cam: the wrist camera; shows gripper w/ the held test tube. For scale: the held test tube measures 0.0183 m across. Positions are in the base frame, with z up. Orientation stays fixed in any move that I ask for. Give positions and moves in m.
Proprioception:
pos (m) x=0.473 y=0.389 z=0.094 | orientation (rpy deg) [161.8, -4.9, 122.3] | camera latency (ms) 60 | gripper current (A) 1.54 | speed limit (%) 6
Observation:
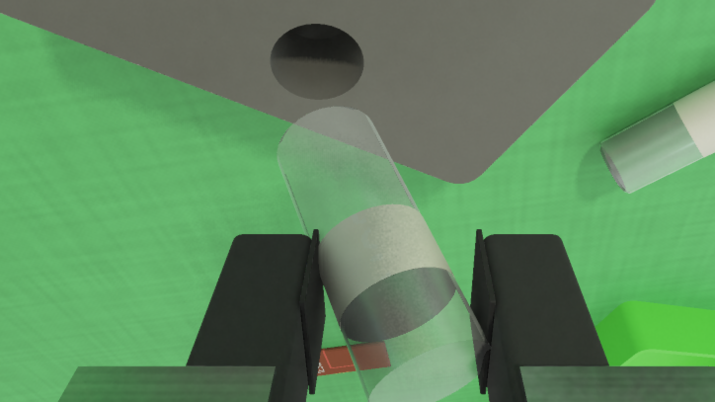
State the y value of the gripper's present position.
0.389
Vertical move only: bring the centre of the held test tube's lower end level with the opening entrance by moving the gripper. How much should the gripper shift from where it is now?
x=0.000 y=0.000 z=-0.023
